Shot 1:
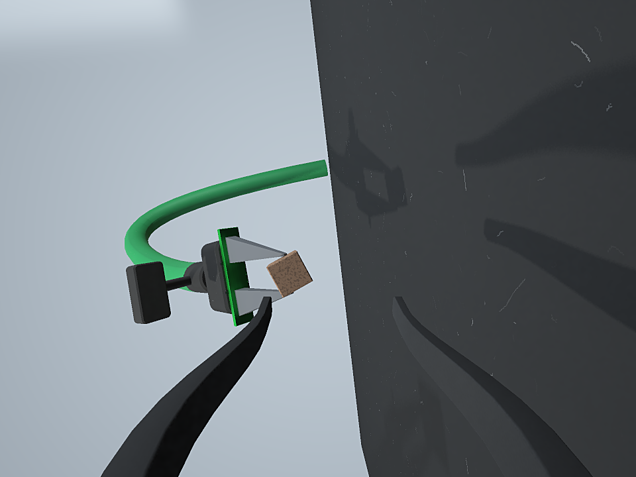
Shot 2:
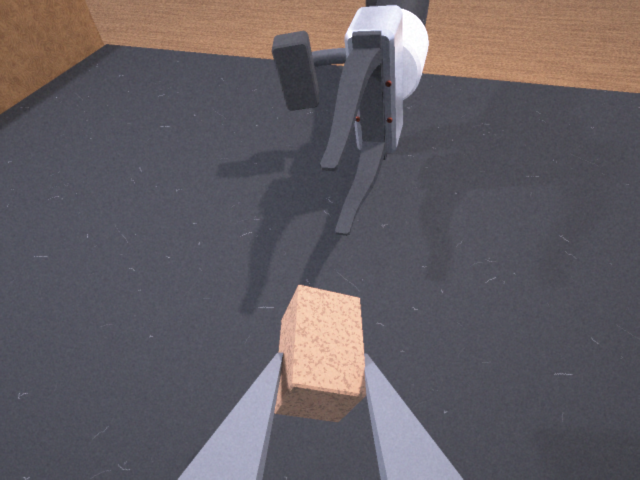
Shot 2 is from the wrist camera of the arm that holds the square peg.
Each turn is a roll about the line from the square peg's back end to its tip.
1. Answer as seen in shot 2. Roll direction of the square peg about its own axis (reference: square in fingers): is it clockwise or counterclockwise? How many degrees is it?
18.5° clockwise

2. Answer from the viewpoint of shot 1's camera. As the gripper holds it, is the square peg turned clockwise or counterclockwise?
counterclockwise

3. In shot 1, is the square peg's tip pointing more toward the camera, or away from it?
toward
